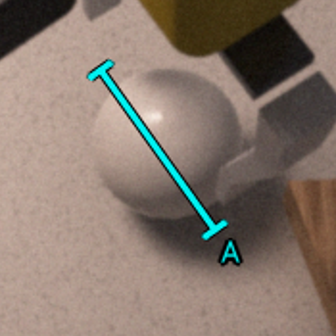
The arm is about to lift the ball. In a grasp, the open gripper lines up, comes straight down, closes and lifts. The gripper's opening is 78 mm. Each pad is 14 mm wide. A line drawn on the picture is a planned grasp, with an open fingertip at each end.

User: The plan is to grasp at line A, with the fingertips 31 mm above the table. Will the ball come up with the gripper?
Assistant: Yes.
